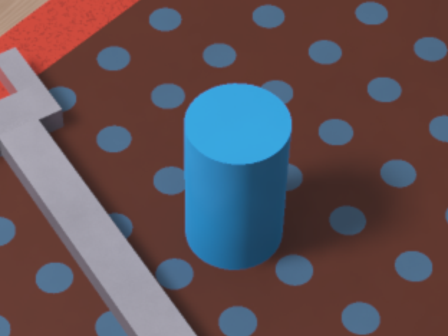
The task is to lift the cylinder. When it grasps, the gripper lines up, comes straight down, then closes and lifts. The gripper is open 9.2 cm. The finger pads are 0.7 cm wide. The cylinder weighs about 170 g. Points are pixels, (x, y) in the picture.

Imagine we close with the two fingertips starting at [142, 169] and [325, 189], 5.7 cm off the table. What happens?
It's held firmly, and lifts cleanly.
